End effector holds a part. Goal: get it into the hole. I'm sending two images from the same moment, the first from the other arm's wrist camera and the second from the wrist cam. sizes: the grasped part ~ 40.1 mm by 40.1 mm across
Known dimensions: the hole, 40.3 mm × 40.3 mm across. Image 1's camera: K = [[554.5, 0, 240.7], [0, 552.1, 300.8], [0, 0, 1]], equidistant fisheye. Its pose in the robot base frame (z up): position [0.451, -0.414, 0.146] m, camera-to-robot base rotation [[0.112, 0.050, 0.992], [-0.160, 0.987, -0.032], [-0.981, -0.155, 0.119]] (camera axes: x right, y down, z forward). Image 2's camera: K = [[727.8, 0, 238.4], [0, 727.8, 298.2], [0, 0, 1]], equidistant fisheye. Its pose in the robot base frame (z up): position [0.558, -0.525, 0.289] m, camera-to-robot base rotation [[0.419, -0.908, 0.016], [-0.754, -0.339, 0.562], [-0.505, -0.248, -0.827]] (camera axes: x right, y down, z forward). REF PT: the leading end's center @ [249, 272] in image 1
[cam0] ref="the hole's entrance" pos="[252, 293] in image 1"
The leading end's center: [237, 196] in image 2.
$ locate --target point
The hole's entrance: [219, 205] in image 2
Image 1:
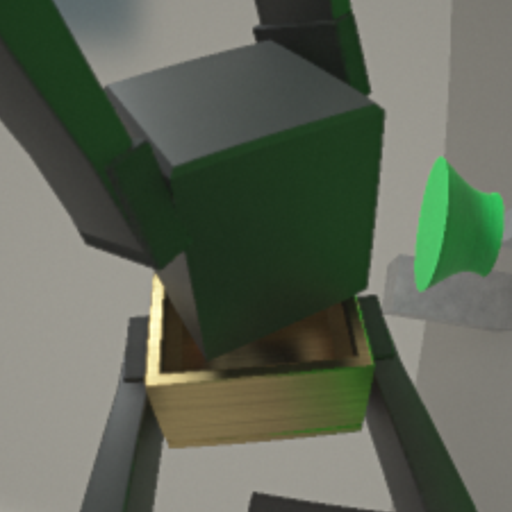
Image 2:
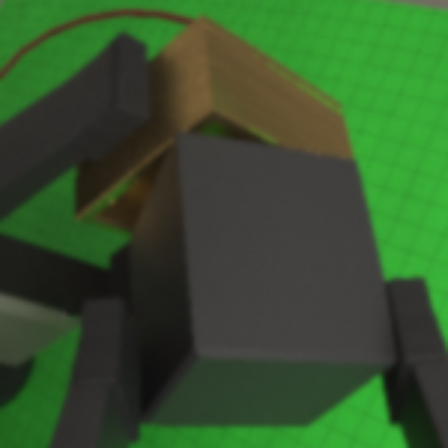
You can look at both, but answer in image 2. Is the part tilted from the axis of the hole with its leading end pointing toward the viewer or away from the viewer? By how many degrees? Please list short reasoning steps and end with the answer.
If it were straight, the part would be seen about 56° from end-on
It's seen about 56° from end-on
Its tail end leans 56 - 56 = 0°
So: 0 degrees

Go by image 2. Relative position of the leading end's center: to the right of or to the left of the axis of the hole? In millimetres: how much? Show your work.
Leading end at [237, 196], hole at [219, 205]
Gap along the axis ≈ 1.0 mm
Pushed straight in, it lands at [236, 192]
Its miss has a component of 18.8 px to the right
Scale that way ≈ 4.39 px/mm
Offset = 18.8 / 4.39 = 4.3 mm
So: Right, 4.3 mm

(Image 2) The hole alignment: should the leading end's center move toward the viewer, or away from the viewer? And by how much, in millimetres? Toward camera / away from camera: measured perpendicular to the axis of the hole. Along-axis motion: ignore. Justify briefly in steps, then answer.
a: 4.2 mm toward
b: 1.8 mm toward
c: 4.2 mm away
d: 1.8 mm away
Image 2: leading end at [237, 196], hole at [219, 205]
Image 1: leading end at [249, 272], hole at [252, 293]
Let g be the gap along the axis, d the offset away from image 2's camera, and s the offset to the right in image 2
s ≈ 4.3 mm
In image 2 it looks -1.5 mm out along the axis: 0.83 g + 0.56 d - 0.01 s = -1.5
In image 1 it looks 5.1 mm out along the axis: 0.69 g - 0.49 d + 0.53 s = 5.1
Solving: g = 1.1 mm, d = -4.2 mm
So: c

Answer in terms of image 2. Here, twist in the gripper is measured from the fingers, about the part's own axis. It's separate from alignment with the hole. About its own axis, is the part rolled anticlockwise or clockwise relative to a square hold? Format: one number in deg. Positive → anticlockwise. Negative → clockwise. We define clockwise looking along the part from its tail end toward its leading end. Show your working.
Across its leading end, its midline runs from [155, 186] to [312, 206]
Square in the fingers, that would run from [154, 206] to [319, 187]
So it's rolled about 23° clockwise
So: -23

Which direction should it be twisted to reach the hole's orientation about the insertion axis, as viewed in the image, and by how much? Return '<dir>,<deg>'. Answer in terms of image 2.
clockwise,24

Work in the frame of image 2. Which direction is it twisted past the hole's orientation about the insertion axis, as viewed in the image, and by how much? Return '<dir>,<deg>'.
counterclockwise,24
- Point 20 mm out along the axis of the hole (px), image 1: [245, 227]
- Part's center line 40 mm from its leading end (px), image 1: [234, 124]
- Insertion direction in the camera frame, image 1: [0.08, 0.68, 0.73]
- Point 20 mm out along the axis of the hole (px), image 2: [227, 281]
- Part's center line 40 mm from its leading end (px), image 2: [257, 361]
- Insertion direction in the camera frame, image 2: [-0.11, -0.89, 0.45]
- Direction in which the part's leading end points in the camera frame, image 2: [-0.11, -0.89, 0.45]
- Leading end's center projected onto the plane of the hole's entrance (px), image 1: [249, 275]
